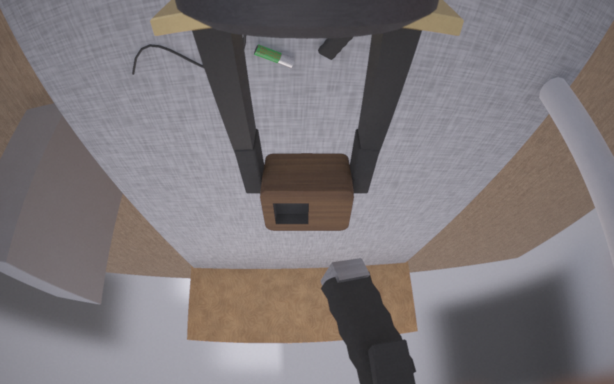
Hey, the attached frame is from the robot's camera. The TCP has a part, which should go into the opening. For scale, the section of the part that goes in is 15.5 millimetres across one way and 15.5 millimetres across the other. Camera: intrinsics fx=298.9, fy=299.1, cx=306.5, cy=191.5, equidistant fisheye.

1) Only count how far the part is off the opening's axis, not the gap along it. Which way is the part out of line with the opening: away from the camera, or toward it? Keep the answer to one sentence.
It is out of line away from the camera.
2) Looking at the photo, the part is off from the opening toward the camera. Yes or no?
No
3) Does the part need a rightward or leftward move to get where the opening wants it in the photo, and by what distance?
Leftward, 21.9 mm
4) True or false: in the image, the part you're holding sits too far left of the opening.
False
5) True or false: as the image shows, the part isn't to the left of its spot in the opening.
True
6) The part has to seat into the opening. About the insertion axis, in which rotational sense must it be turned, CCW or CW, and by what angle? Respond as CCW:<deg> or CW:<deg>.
CCW:17
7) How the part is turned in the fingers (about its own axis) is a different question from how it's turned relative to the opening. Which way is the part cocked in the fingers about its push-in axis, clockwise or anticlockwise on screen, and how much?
clockwise, 17°
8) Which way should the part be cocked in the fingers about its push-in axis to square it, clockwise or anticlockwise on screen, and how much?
anticlockwise, 17°
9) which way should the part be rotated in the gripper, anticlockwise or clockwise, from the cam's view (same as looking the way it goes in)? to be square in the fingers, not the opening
anticlockwise
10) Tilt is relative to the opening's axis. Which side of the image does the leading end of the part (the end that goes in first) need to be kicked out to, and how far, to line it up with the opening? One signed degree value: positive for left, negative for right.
-18°
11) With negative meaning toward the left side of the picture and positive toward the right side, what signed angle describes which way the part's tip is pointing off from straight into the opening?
-18°
